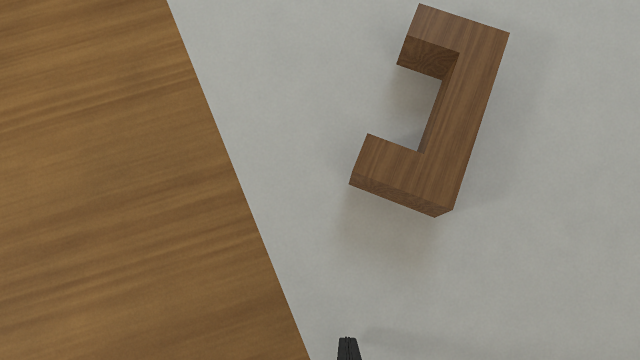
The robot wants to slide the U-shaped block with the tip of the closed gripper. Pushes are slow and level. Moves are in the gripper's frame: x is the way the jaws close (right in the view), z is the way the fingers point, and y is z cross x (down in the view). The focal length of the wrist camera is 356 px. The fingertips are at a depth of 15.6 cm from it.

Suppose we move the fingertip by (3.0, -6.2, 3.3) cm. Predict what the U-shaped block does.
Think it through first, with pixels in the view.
The push goes from (347, 342) to (407, 186).
In the view, it goes mostly up.
The center of mass is at (436, 114). Projected to the push's height, it's at (433, 118).
The push's line passes through the center of mass.
Pushing up, through the center of mass, slides it with almost no turn.
Answer: It slides along with almost no turn.
